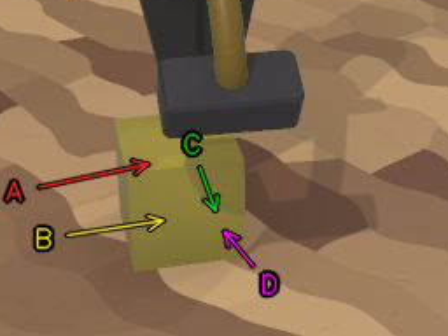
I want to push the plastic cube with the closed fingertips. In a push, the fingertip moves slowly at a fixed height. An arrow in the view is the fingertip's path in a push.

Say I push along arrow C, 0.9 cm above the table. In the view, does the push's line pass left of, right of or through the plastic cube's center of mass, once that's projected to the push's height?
Right of it

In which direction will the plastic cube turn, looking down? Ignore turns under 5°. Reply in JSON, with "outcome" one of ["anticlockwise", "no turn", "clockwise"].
{"outcome": "clockwise"}
